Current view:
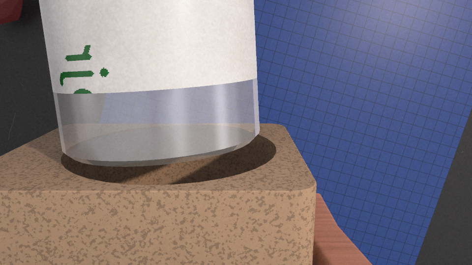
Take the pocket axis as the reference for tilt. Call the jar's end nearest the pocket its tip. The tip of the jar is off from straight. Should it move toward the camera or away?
away
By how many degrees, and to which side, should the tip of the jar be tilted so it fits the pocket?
2.9° to the left
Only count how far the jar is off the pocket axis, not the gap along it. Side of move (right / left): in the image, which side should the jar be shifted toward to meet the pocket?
Right
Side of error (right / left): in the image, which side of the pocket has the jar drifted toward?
Left
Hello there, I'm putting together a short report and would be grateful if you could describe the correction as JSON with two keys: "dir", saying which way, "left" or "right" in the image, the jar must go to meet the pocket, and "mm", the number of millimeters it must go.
{"dir": "right", "mm": 2.4}
